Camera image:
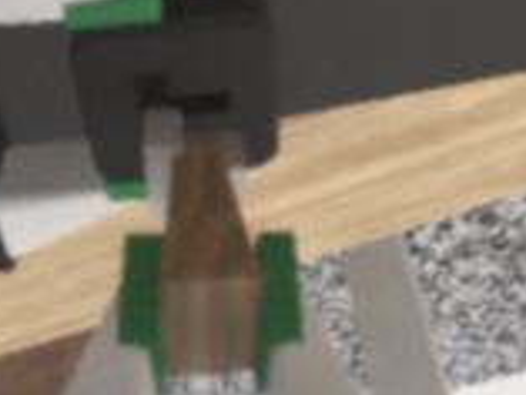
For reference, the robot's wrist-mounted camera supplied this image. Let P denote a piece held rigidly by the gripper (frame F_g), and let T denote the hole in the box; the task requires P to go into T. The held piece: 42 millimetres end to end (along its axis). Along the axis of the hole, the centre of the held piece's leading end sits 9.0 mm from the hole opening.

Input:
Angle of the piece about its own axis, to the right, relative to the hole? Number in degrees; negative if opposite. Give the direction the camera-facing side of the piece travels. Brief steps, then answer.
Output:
Across its tip, its midline runs from [149, 144] to [237, 139]
Matched to the hole, that would run from [149, 146] to [237, 137]
So it's rolled about 4° to the right
=> 4
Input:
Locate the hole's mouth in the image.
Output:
[184, 106]
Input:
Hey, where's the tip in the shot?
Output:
[193, 142]
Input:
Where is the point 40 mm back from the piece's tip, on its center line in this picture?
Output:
[210, 318]
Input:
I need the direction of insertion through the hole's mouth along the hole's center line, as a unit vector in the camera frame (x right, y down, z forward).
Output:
[-0.09, -0.60, 0.79]
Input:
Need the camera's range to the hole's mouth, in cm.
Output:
14.4 cm
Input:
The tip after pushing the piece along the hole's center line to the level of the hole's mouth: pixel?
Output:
[191, 112]
